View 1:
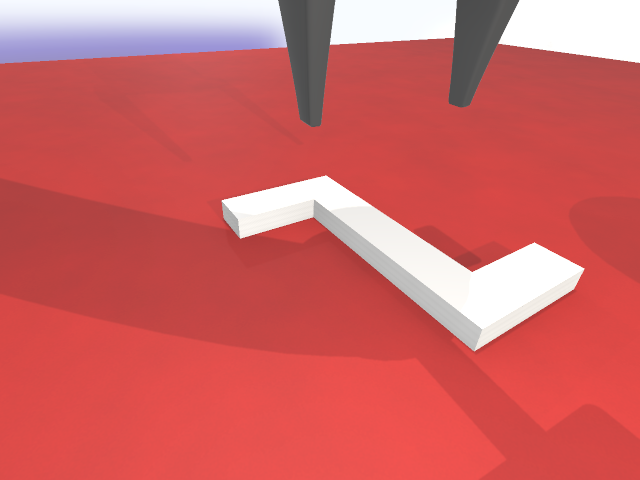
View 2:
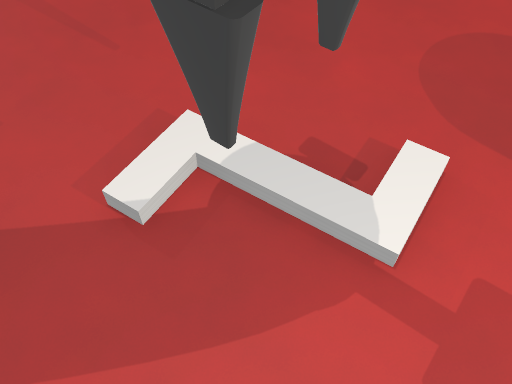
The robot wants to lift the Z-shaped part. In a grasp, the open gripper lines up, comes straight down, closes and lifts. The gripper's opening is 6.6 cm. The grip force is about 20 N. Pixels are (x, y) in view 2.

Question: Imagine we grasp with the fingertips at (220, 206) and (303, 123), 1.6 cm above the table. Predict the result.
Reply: The fingers miss it, and close on air.
